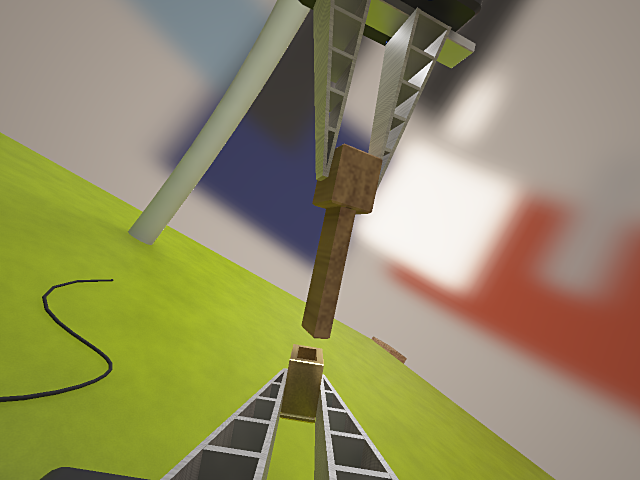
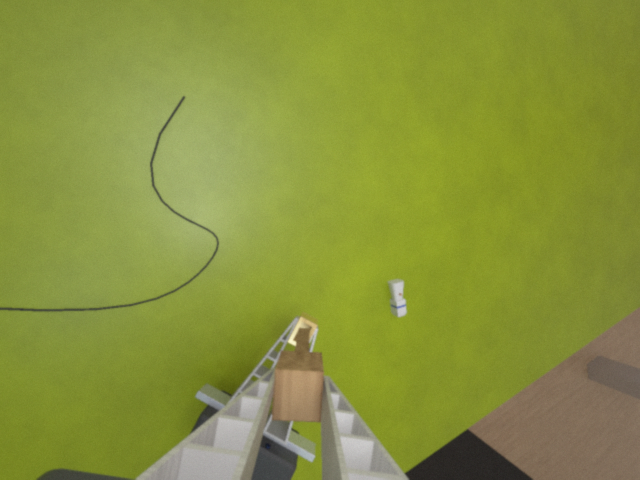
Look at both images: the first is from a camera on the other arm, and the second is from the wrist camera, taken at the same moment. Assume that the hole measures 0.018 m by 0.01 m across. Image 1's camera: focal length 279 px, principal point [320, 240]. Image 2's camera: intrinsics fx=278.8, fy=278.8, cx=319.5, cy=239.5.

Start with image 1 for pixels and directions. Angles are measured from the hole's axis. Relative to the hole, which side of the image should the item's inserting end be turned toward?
Right
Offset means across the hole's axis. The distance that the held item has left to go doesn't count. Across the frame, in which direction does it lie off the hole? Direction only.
right
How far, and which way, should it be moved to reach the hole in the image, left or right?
2.1 mm left
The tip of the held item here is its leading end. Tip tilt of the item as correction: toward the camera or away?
As correction, the tip should be tilted 2° toward the camera.
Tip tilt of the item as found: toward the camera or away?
As found, the tip is tilted 2° away from the camera.
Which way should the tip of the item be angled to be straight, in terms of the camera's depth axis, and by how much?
Toward the camera, 2°
